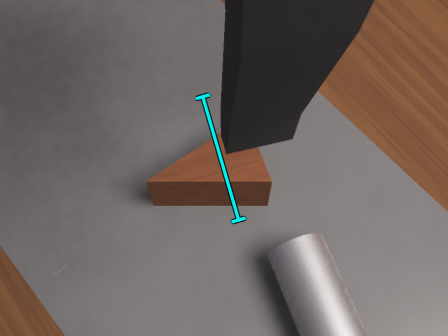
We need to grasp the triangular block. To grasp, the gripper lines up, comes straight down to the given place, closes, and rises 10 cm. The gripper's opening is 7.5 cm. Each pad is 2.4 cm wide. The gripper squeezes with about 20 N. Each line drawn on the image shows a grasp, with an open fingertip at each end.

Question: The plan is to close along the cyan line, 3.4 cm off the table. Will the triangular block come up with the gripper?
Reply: No
